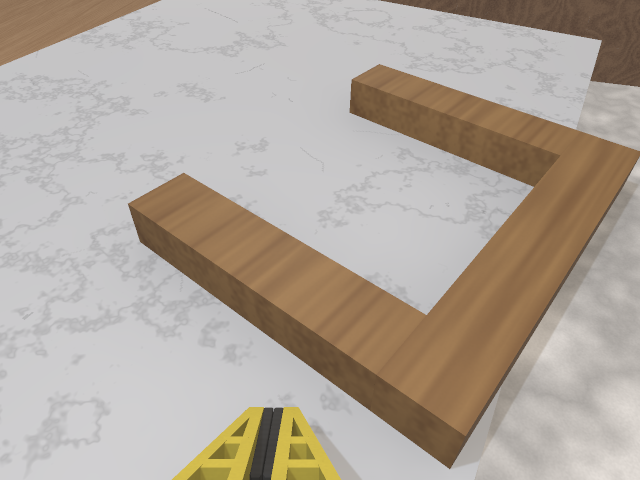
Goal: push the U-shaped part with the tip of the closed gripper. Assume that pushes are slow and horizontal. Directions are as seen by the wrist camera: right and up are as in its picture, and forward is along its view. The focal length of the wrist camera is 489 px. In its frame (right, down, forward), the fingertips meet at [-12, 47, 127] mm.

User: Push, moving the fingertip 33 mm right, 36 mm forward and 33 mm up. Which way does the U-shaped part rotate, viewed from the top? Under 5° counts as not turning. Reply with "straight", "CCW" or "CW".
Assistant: straight
